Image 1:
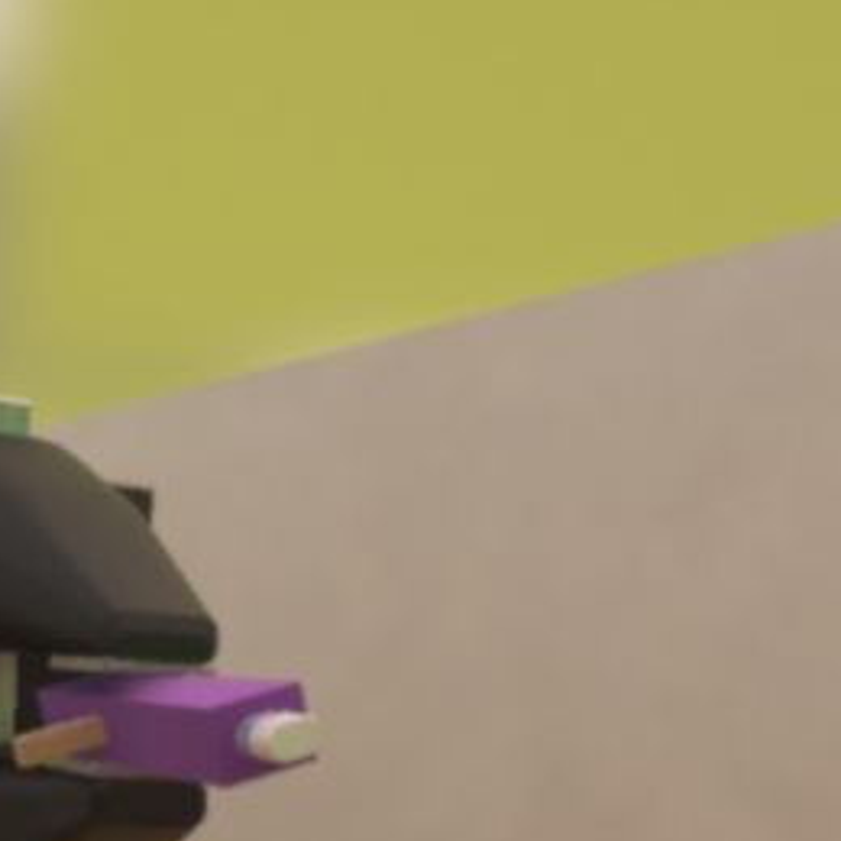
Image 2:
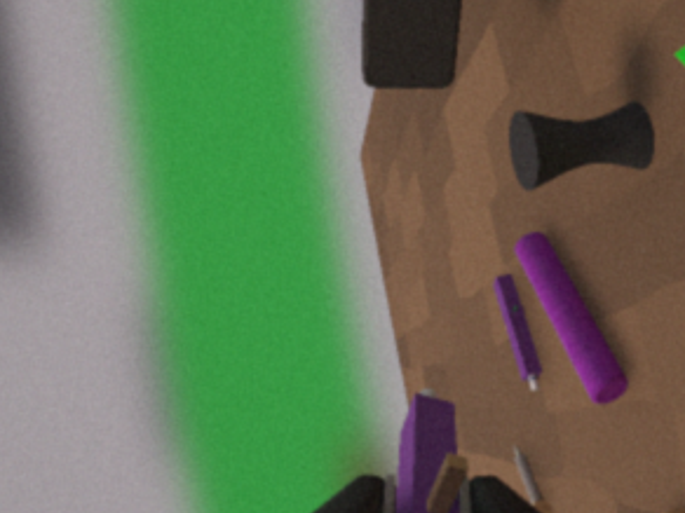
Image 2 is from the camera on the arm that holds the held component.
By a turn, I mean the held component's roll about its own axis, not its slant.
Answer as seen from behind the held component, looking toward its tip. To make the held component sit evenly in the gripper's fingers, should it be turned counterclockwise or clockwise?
counterclockwise

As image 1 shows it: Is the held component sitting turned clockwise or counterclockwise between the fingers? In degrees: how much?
counterclockwise, 18.2°

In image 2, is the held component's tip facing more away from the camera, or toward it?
away

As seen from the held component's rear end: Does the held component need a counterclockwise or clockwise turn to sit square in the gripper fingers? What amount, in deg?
counterclockwise, 18.2°
